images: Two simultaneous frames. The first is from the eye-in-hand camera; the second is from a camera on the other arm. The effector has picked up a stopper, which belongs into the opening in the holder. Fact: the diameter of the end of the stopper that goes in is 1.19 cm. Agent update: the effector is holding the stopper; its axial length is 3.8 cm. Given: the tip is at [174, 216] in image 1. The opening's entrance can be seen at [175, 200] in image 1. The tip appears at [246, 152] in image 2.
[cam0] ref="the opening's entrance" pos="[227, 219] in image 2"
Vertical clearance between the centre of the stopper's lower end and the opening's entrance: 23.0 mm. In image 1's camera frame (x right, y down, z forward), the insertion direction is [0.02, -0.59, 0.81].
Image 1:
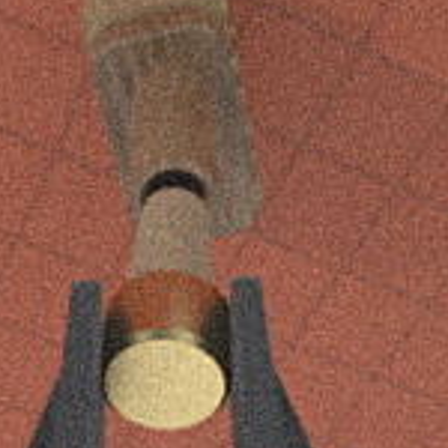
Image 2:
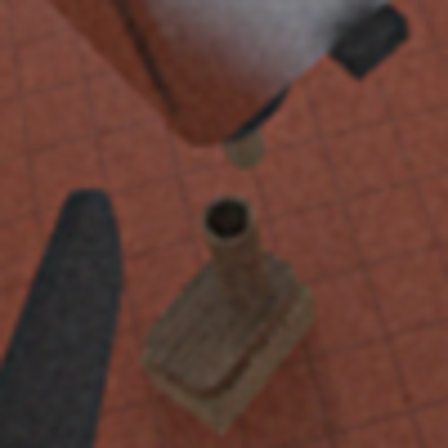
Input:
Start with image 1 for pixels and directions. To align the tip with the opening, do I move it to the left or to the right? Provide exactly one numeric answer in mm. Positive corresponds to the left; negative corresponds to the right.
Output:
-0.1
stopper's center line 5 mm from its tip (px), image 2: [242, 142]
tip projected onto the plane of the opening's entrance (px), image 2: [255, 195]
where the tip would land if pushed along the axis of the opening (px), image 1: [172, 147]
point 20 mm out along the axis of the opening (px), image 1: [177, 263]
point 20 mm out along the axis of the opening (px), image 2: [218, 183]
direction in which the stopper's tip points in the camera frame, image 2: [0.08, 0.44, 0.89]
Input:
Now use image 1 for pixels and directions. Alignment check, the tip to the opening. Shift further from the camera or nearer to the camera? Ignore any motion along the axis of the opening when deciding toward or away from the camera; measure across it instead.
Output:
further
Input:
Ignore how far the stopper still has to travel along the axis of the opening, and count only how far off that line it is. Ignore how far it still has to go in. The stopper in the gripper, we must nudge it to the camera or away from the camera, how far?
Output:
Away from the camera, 10.1 mm.
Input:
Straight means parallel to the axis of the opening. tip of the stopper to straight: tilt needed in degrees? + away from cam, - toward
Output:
+3°
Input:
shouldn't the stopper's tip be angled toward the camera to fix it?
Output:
no
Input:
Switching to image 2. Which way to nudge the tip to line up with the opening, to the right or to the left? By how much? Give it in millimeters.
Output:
left, 8.7 mm
